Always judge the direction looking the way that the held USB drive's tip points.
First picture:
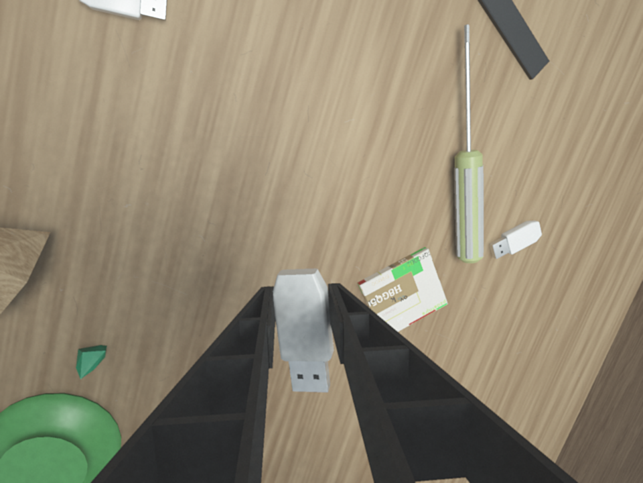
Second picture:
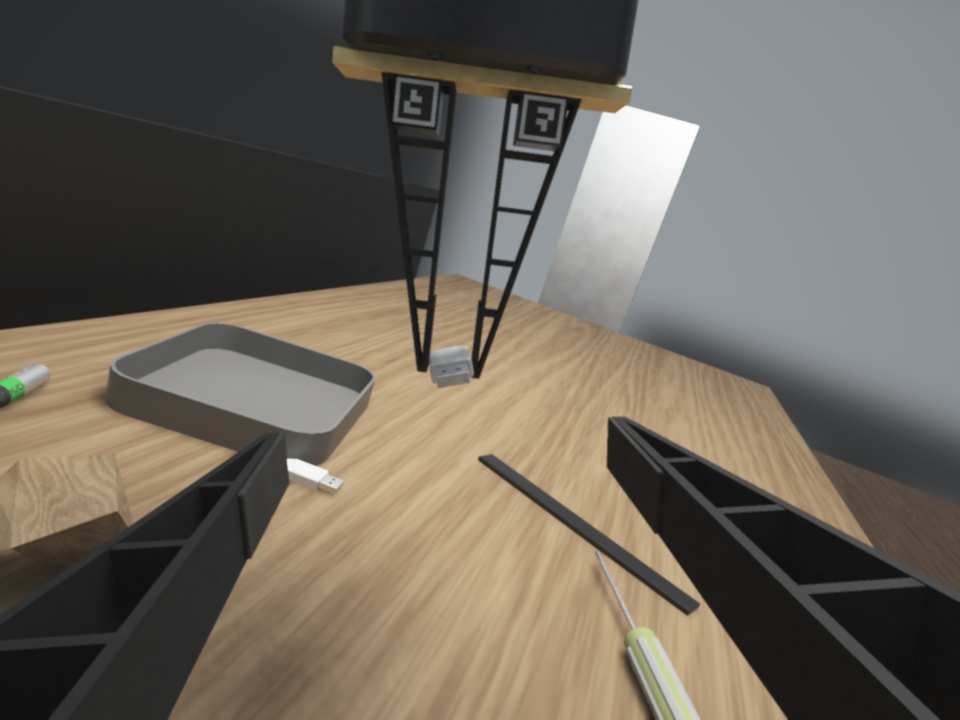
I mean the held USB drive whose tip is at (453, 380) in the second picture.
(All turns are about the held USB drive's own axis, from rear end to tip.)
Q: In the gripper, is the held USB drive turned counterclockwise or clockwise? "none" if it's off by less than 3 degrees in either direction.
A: Clockwise
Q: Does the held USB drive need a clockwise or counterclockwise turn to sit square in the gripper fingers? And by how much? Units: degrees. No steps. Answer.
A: Counterclockwise, 16 degrees
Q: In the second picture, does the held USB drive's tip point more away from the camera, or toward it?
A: Toward
